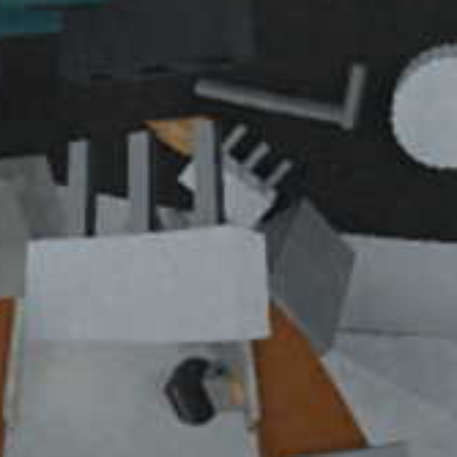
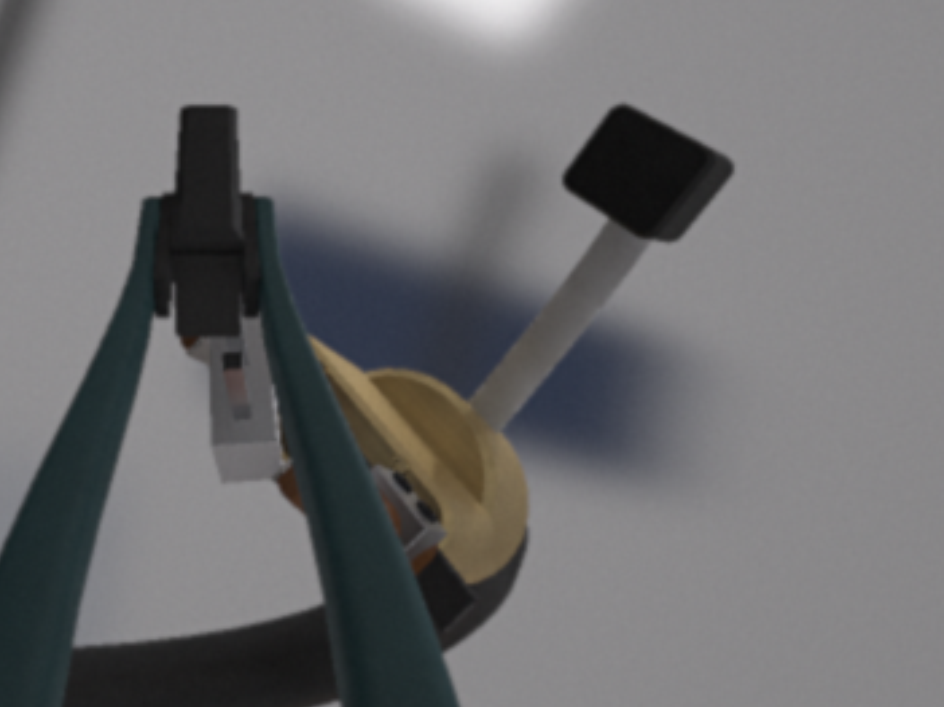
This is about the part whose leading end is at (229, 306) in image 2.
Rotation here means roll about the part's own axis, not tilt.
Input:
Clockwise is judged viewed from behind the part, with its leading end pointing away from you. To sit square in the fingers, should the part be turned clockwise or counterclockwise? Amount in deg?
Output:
Clockwise, 30°
